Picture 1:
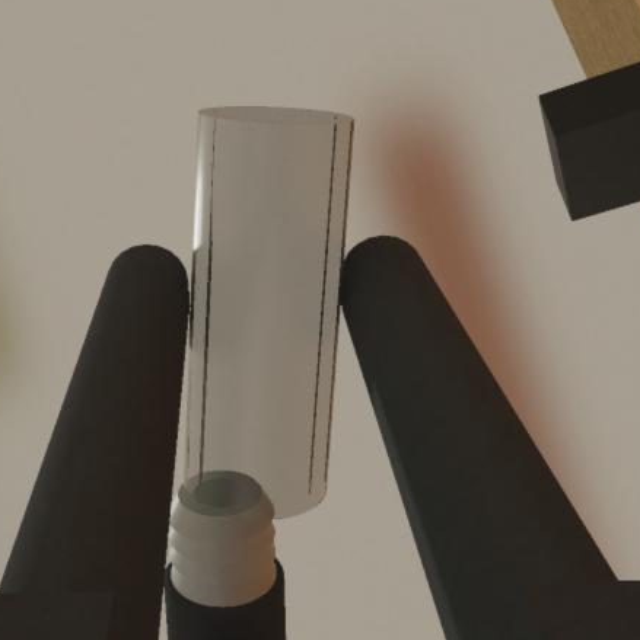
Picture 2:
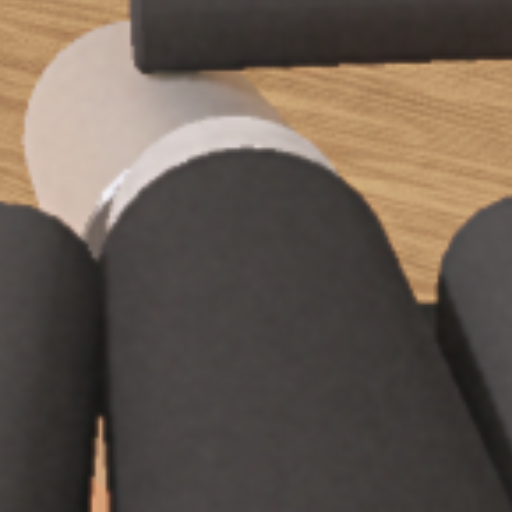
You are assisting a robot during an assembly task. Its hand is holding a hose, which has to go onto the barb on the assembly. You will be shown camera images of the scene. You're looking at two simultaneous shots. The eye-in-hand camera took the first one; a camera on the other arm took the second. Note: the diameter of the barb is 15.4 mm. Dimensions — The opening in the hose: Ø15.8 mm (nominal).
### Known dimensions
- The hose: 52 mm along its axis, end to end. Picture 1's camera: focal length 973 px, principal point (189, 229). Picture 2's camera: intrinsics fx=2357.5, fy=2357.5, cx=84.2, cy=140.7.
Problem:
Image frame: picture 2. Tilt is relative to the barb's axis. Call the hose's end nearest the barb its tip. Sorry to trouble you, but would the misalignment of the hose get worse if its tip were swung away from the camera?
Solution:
No

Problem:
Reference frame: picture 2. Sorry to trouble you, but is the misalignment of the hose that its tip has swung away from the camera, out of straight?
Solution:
No

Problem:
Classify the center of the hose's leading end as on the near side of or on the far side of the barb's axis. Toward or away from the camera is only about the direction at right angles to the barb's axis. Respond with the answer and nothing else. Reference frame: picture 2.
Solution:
far side

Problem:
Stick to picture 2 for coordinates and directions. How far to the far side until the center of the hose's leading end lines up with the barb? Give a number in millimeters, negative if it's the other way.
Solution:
-4.9

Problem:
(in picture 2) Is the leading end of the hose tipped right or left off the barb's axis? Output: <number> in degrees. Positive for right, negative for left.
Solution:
5

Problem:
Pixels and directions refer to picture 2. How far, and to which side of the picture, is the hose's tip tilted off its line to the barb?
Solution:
5° to the right
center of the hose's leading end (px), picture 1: (254, 484)
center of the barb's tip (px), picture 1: (219, 492)
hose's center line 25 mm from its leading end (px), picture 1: (264, 316)
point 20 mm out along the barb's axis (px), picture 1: (213, 363)
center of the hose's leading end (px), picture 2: (226, 287)
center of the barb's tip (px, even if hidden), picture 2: (226, 219)
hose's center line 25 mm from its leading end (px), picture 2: (179, 204)
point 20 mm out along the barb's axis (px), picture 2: (204, 134)
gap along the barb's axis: 1.2 mm
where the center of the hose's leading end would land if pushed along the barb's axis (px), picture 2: (228, 293)
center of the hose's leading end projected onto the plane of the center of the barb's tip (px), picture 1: (254, 491)

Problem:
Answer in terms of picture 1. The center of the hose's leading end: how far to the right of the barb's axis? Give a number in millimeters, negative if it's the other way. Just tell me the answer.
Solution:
5.0

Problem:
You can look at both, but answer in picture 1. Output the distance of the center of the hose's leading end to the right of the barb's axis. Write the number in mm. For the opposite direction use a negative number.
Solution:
5.0
